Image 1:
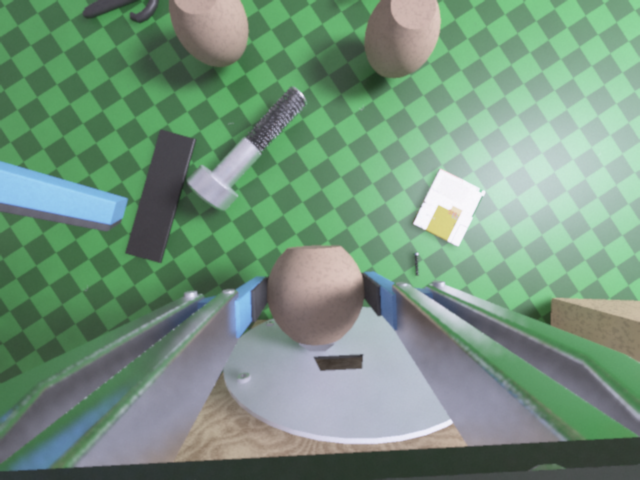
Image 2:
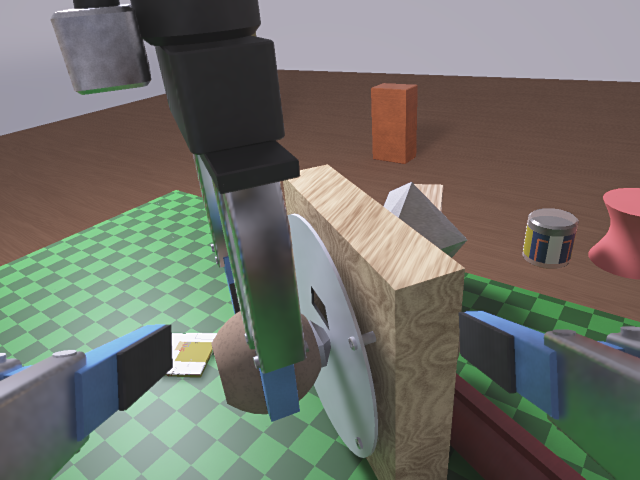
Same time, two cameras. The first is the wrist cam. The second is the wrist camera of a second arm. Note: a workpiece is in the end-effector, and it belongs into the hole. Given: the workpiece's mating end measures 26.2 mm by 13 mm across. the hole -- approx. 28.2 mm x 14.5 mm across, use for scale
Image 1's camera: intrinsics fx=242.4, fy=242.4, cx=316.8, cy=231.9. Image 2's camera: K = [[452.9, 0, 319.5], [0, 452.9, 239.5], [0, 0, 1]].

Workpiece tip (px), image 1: (317,349)
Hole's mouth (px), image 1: (339,362)
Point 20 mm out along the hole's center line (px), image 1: (338,324)
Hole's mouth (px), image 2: (319,306)
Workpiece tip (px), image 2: (326,337)
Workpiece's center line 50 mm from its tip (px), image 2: (237,366)
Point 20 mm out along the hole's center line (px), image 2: (284,316)
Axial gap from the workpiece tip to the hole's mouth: 0.9 mm
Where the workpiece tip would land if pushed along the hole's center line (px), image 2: (328,336)
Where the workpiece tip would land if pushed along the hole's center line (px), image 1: (318,350)

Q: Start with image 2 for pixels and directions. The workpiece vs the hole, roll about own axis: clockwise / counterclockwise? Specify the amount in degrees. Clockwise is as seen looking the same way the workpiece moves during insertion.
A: Clockwise, 5°

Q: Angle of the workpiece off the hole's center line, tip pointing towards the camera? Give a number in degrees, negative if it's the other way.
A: 0

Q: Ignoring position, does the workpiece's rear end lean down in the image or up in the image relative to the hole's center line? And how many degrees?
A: 0°
